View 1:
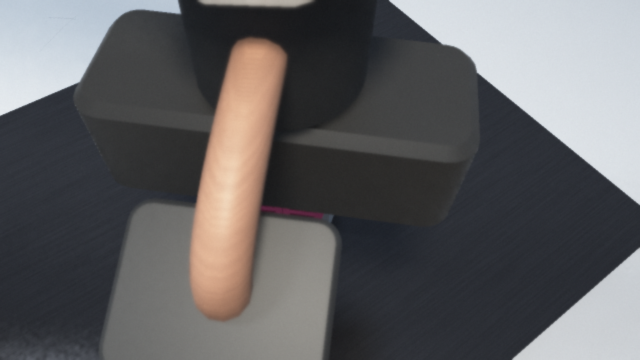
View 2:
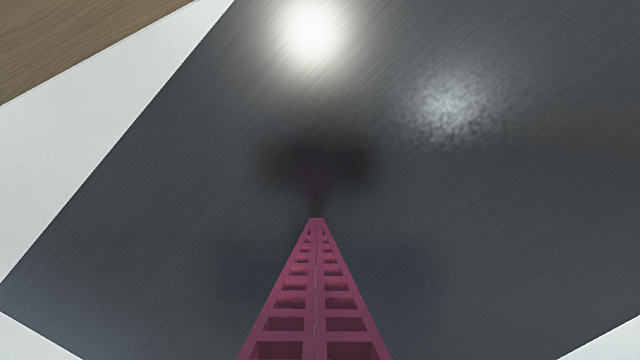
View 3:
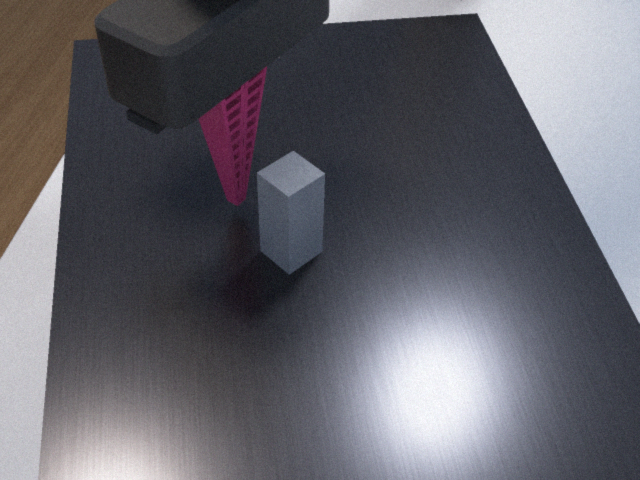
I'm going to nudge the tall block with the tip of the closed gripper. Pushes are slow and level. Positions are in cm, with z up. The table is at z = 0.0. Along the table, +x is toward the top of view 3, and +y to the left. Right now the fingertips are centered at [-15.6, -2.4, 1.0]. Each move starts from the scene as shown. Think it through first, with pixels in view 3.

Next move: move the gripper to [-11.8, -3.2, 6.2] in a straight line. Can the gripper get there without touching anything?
Path of the gripper's tip: [236, 199] to [249, 92]
Height above the table: 1.0 cm to 6.2 cm
Nothing is in the way.
Answer: Yes

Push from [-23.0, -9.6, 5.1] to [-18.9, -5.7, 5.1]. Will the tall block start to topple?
Center of mass: [291, 214]
Path: [363, 245] to [289, 188]
The push is 5.1 cm up, and the edge of the base is 1.3 cm past the center of mass.
Tipping takes table friction over about 0.3, and most tables have more.
Answer: Yes.
